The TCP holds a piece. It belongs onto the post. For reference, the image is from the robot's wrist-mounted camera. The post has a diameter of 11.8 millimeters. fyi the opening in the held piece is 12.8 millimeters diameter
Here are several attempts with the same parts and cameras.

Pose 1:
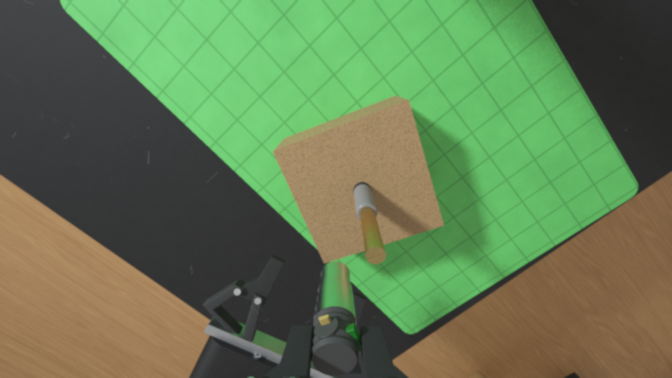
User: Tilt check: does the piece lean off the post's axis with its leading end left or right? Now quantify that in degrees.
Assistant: 0°

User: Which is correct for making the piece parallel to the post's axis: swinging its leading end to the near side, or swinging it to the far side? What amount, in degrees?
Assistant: 0°

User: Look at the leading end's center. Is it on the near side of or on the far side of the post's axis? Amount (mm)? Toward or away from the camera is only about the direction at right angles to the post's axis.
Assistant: Far side, 10 mm

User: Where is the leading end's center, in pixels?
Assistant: [335, 273]

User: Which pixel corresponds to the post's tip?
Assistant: [375, 255]

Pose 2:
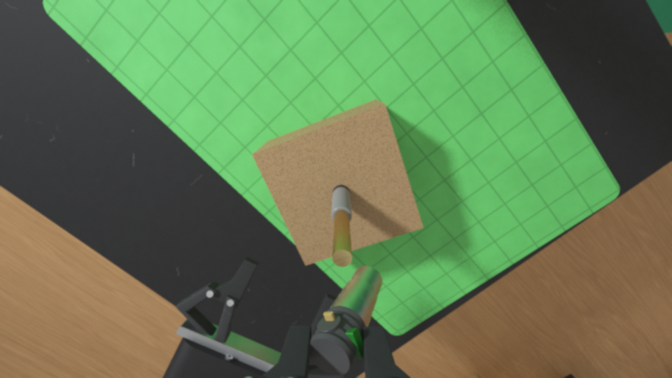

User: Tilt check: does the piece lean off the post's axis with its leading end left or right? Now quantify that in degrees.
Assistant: Right, 22°

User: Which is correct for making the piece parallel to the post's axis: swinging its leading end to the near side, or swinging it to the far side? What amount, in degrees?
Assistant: Near side, 3°

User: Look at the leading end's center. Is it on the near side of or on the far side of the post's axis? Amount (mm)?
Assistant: Far side, 12 mm

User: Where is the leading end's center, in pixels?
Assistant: [368, 278]

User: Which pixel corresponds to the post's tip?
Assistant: [342, 258]

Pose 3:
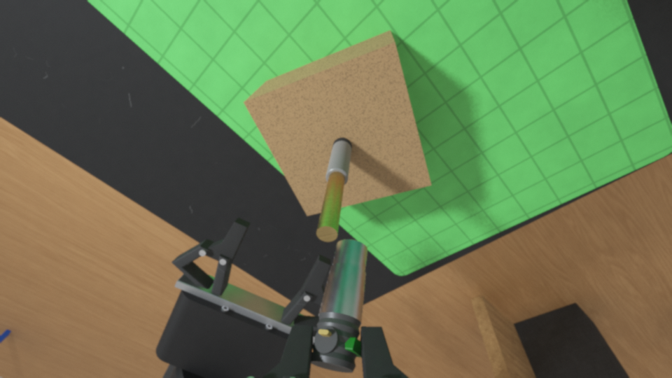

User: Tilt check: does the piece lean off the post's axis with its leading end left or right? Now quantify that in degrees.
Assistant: Right, 4°

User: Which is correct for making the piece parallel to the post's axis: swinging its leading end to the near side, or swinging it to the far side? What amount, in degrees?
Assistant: Far side, 16°

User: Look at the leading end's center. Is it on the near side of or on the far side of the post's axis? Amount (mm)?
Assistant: Far side, 3 mm

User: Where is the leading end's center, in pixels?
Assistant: [352, 247]

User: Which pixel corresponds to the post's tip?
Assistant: [326, 234]

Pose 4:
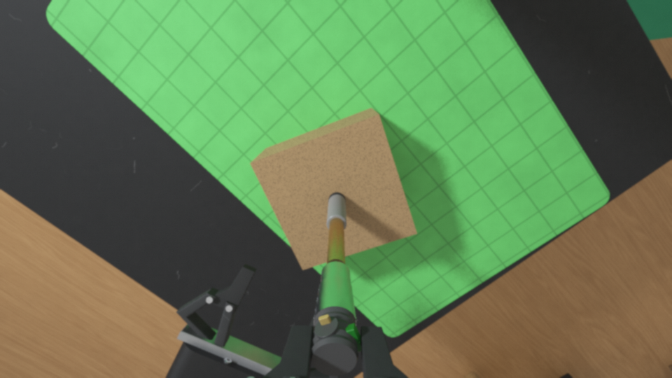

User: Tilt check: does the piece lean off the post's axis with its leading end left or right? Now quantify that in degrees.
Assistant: 0°

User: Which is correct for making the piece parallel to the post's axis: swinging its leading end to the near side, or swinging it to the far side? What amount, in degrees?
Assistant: 0°

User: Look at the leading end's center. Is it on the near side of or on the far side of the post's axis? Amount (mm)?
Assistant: 0 mm

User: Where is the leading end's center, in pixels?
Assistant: [335, 273]

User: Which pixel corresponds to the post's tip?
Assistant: [335, 267]

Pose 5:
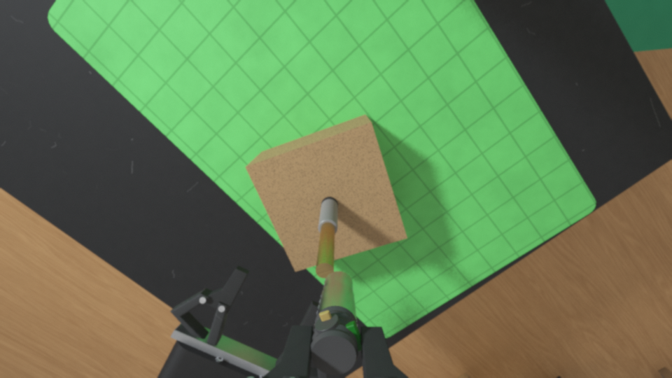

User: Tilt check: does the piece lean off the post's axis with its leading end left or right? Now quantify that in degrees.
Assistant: Right, 2°

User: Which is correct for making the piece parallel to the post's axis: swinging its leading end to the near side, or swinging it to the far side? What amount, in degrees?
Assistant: Near side, 9°

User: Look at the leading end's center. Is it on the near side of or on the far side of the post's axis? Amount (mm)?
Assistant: 0 mm

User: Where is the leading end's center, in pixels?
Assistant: [338, 284]

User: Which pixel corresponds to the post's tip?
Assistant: [324, 270]

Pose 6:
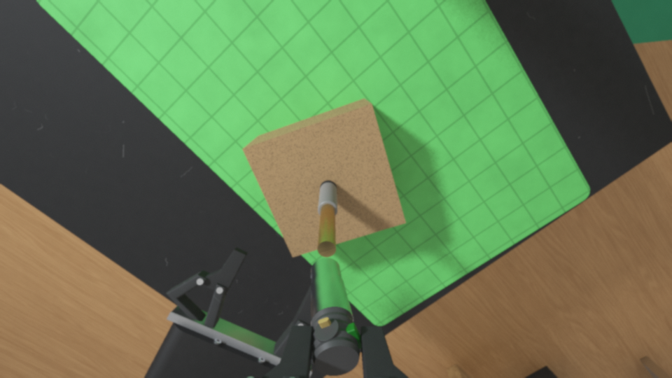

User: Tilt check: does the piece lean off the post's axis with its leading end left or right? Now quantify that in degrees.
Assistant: Left, 6°

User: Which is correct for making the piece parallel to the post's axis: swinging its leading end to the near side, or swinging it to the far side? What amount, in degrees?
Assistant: Far side, 3°

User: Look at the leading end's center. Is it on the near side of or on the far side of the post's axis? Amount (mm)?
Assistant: Far side, 5 mm

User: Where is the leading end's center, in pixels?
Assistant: [325, 269]

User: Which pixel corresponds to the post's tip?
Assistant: [326, 249]

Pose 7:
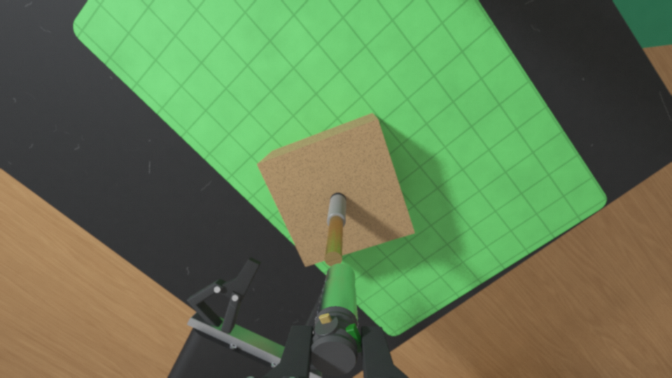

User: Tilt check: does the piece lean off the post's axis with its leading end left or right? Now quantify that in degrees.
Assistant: Right, 2°

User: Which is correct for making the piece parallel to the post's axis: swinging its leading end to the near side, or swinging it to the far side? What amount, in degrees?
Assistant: Near side, 1°

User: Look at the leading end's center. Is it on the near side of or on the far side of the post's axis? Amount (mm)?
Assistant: Near side, 3 mm

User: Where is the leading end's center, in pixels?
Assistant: [340, 275]

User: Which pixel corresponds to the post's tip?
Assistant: [333, 259]

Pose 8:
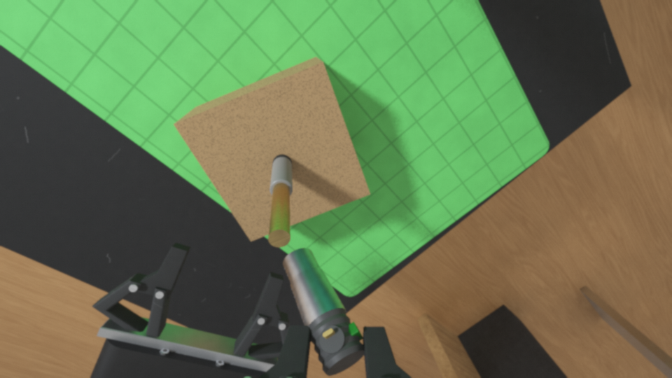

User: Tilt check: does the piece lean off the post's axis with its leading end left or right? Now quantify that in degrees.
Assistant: Left, 19°

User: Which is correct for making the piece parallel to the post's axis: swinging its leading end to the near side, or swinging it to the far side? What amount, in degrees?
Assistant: Far side, 14°

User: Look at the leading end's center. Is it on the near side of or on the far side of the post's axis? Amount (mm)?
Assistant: Far side, 11 mm

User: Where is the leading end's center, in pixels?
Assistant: [297, 258]

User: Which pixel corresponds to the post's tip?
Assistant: [279, 238]
